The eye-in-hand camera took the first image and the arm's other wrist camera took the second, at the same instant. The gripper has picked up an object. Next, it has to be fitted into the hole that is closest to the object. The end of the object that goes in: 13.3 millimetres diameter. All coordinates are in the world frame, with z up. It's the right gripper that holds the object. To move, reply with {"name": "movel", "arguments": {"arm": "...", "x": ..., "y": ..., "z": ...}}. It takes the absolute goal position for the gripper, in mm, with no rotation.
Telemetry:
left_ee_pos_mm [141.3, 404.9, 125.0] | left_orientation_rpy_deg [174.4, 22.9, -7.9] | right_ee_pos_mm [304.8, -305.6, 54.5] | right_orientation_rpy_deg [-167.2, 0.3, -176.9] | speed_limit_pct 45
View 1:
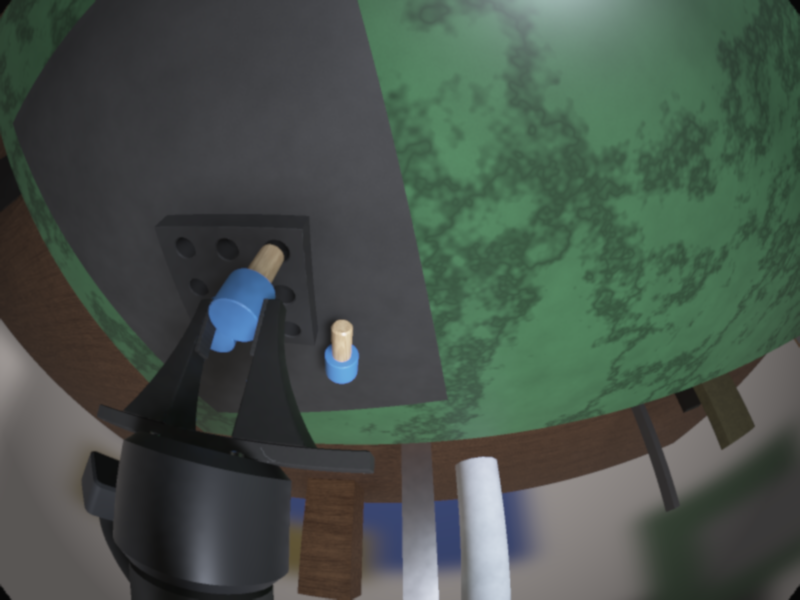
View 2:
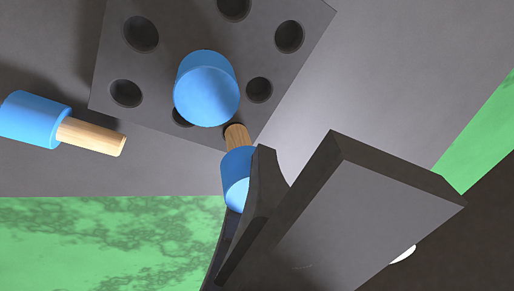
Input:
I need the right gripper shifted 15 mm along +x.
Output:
{"name": "movel", "arguments": {"arm": "right", "x": 319.8, "y": -305.6, "z": 54.5}}

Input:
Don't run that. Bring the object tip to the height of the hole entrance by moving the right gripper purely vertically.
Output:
{"name": "movel", "arguments": {"arm": "right", "x": 304.8, "y": -305.6, "z": 52.6}}
